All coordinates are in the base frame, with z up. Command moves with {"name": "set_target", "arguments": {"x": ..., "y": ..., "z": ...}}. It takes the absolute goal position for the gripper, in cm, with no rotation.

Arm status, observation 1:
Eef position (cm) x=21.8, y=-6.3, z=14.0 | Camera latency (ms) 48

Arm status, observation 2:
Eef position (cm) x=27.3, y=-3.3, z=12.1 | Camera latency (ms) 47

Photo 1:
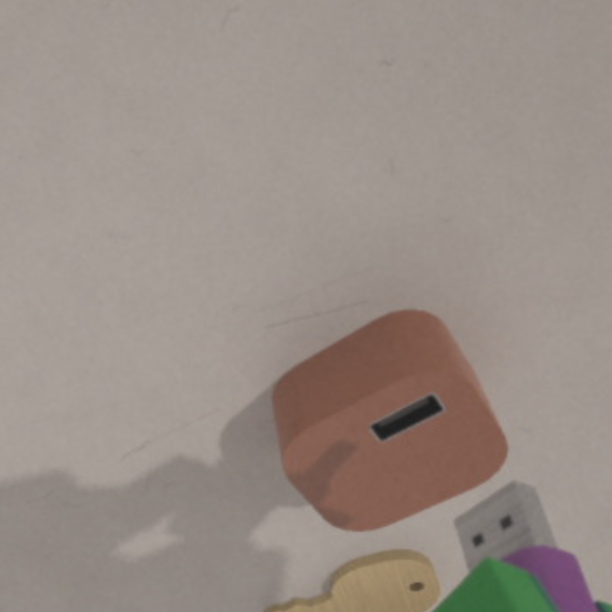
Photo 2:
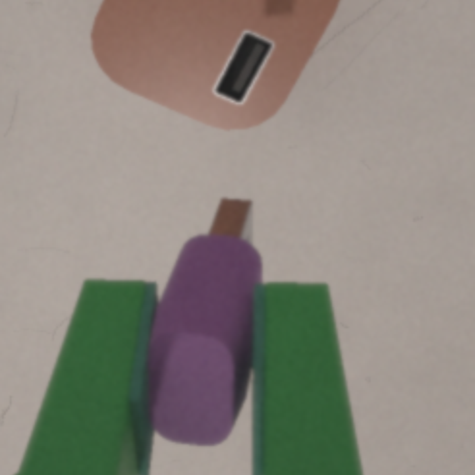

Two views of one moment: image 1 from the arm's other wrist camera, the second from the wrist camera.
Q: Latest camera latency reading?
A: 47 ms
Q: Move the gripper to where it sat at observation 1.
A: {"name": "set_target", "arguments": {"x": 21.8, "y": -6.3, "z": 14.0}}
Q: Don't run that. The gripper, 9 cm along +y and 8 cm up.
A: {"name": "set_target", "arguments": {"x": 27.3, "y": 5.7, "z": 20.1}}
